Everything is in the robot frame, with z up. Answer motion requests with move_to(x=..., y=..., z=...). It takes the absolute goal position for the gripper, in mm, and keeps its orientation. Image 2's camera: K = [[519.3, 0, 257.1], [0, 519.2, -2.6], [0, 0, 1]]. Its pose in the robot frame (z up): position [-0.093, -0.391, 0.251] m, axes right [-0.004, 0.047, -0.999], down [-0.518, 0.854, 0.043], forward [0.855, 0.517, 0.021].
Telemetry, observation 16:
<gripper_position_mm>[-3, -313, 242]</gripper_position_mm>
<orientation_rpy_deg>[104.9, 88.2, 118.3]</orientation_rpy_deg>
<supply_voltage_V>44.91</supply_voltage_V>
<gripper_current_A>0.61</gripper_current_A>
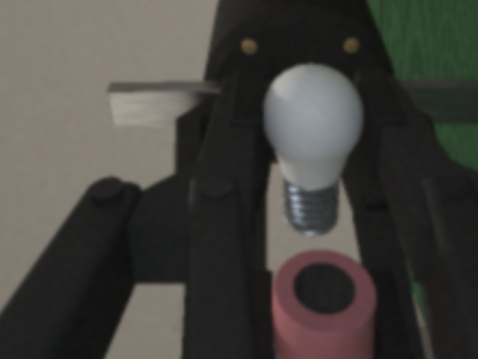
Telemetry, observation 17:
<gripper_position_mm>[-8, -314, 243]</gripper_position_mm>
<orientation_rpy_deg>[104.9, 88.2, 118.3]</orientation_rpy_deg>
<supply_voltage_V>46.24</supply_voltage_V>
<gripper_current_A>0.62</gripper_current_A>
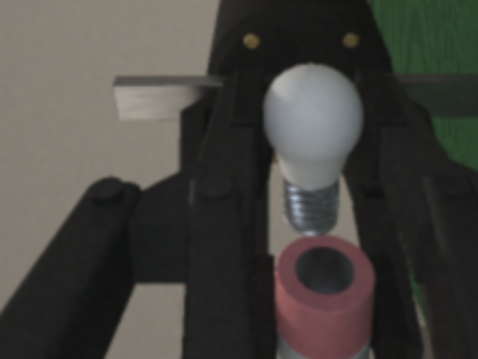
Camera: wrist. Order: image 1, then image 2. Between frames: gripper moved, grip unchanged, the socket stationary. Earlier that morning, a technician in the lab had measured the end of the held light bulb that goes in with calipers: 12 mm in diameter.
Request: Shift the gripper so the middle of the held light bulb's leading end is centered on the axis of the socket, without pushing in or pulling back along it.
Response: move_to(x=-12, y=-315, z=240)
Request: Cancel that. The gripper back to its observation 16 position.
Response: move_to(x=-3, y=-313, z=242)
